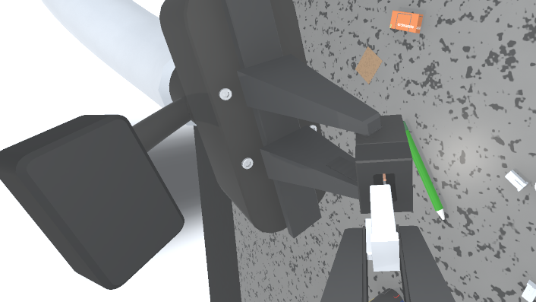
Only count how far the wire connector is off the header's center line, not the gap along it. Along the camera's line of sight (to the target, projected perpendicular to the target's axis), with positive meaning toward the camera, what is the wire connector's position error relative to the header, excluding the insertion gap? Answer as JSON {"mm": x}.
{"mm": -2.2}

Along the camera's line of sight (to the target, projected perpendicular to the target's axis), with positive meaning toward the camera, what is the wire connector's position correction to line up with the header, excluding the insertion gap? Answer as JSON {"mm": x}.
{"mm": 2.2}

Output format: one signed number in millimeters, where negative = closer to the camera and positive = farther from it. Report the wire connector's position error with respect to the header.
2.2

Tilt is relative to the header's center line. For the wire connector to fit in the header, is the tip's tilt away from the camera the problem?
No

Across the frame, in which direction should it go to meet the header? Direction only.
right
